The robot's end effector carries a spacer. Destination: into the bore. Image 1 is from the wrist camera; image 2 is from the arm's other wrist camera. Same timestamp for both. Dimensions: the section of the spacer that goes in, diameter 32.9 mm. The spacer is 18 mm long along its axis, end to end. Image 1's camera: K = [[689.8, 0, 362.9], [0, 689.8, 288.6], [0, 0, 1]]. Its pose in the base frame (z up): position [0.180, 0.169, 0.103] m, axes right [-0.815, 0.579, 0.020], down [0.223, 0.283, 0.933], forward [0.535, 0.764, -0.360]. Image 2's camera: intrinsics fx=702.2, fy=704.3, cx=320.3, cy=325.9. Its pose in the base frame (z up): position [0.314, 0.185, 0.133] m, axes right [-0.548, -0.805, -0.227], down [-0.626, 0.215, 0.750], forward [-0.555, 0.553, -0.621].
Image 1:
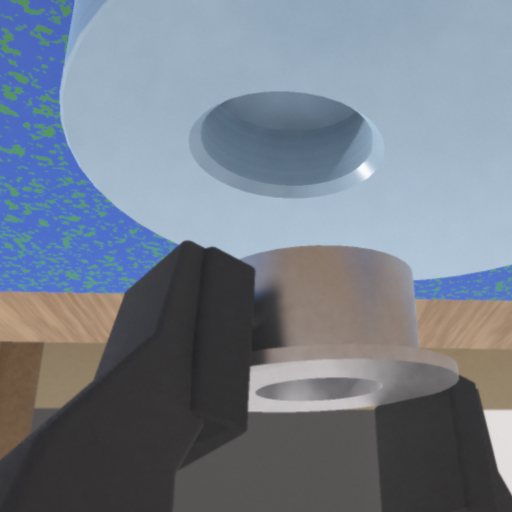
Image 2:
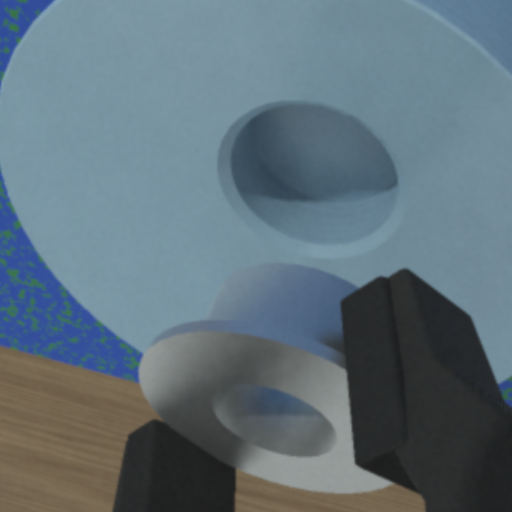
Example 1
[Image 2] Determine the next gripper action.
Tilt the spacer's rear end 2.2 degrees right and 3.1 degrees closer to the camera, pivoting on its leading end. Move the spacer 7.9 mm left and 4.1 mm closer to the camera. Then slide it straight in.
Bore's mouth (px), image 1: x=287, y=151
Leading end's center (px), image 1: x=314, y=282
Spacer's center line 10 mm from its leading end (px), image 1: x=317, y=339
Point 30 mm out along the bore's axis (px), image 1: x=284, y=297
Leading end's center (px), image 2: x=307, y=331
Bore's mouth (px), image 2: x=310, y=187
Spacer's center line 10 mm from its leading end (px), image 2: x=289, y=379
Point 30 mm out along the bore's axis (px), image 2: x=267, y=302
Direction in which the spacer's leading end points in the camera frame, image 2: [0.28, -0.77, 0.58]
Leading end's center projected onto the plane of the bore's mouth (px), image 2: x=343, y=216
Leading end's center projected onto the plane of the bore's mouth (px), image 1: x=315, y=131
